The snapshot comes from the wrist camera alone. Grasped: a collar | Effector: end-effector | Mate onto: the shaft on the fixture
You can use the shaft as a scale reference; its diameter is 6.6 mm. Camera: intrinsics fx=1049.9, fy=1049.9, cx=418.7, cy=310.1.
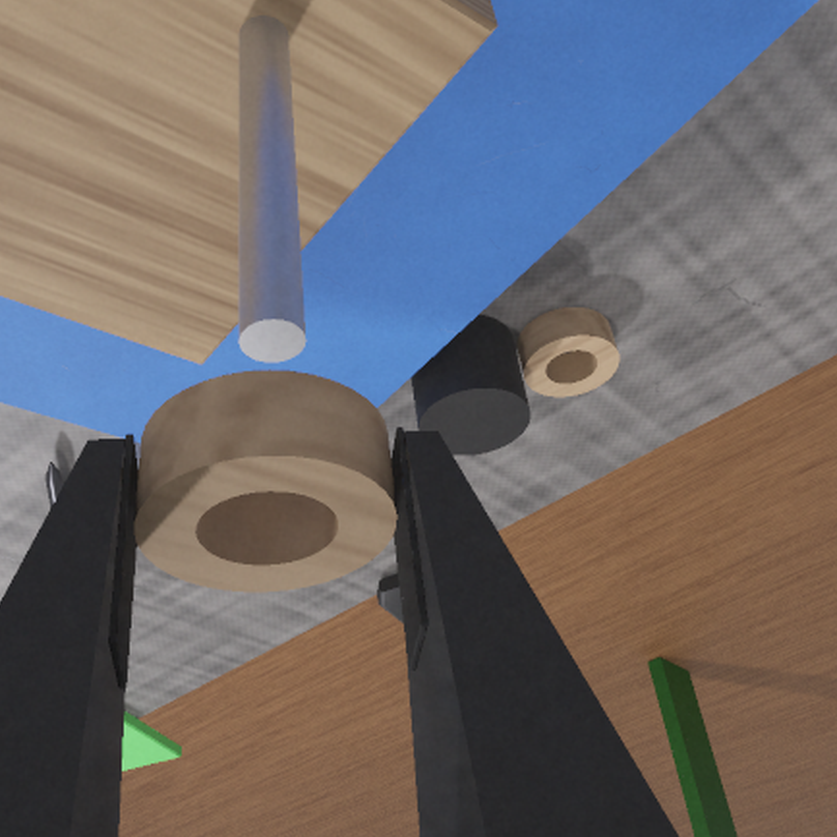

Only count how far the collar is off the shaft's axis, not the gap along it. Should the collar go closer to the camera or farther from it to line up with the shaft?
Closer
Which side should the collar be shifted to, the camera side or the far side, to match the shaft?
The camera side, 1.0 mm.
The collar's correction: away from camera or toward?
Toward the camera.
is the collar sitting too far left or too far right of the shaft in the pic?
too far left
